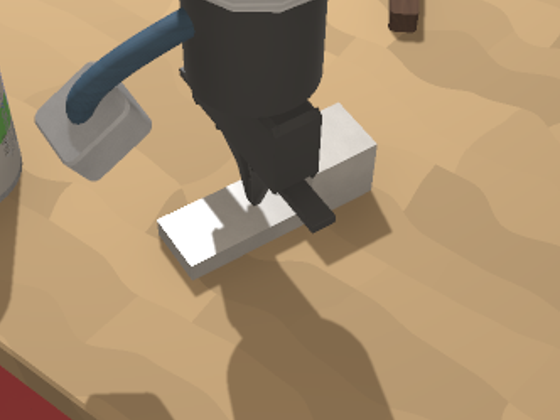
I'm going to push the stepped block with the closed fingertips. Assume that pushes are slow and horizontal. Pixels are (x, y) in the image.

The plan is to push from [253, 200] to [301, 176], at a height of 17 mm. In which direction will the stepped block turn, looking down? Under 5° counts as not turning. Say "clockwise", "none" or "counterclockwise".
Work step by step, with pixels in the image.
In the image, it goes mostly right.
The center of mass is at [290, 183].
The push's line passes through the center of mass.
Pushing right, through the center of mass, slides it with almost no turn.
Answer: none
